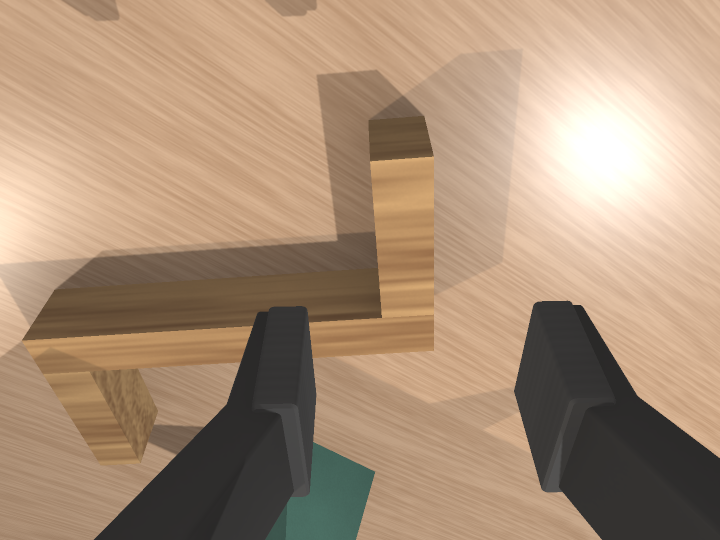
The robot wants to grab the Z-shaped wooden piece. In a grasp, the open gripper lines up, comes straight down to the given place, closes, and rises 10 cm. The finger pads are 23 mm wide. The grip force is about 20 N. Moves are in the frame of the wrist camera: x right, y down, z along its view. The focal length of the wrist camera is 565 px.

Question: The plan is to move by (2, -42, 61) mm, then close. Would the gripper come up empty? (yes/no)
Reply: no
